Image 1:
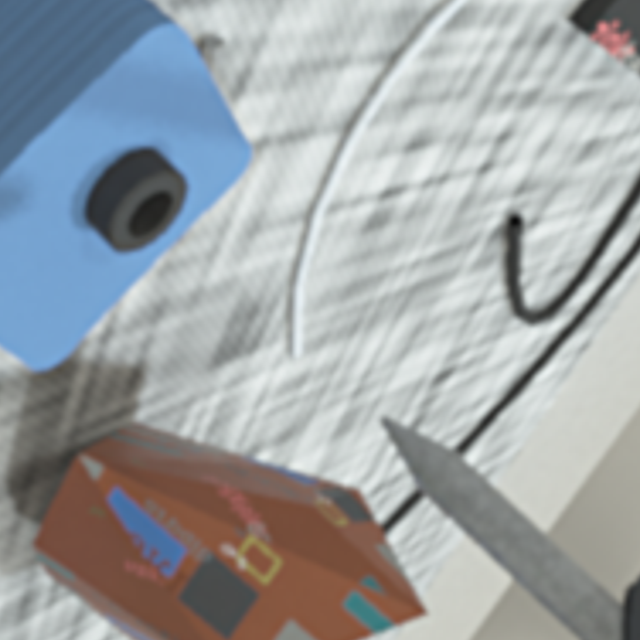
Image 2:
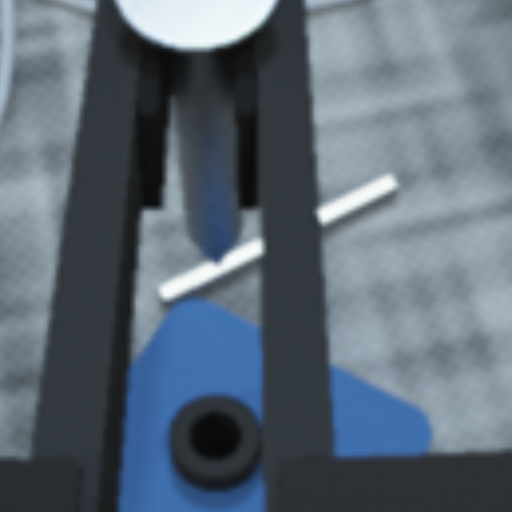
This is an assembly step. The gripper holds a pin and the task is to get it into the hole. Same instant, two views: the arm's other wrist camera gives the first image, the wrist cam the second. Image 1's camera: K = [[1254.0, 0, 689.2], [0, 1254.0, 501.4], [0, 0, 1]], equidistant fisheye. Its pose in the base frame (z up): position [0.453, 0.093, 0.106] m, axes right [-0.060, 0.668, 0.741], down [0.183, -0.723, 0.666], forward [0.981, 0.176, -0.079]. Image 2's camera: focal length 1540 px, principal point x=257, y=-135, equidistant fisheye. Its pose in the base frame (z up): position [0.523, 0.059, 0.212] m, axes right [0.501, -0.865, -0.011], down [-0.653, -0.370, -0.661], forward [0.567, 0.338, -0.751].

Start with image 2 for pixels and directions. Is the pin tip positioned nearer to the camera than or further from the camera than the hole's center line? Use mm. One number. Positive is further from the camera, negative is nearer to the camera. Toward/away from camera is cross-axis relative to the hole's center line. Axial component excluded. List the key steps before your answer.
Image 2: tip at x=217, y=264, hole at x=215, y=435
Image 1: tip at x=382, y=418, hole at x=150, y=214
Let g be the gap along the axis, d the offset away from image 2's camera, and s the offset to the right in image 2
s ≈ 2.0 mm
In image 2 it looks 18.1 mm out along the axis: 0.35 g + 0.94 d - 0.01 s = 18.1
In image 1 it looks 33.5 mm out along the axis: 0.85 g + 0.44 d + 0.28 s = 33.5
Solving: g = 35.6 mm, d = 6.0 mm
=> 6.0
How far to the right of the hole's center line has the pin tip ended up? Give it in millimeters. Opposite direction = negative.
2.0
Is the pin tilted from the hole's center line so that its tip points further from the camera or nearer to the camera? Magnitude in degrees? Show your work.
Tip at x=217, y=264
30 mm back along its center line: x=206, y=115
If it were straight, that would be at x=206, y=115
The difference has a component of 0.0 px further from the camera
At about 9.43 px/mm, that's 0.0 / 9.43 = 0.0 mm
Its tail end leans asin(0.0 / 30) = 0° that way
=> 0°
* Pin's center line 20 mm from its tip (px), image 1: x=514, y=542
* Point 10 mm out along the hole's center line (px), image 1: x=204, y=267
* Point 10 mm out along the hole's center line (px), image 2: x=212, y=407
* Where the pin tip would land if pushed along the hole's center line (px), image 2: x=226, y=388
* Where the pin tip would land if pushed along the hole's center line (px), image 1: x=180, y=223
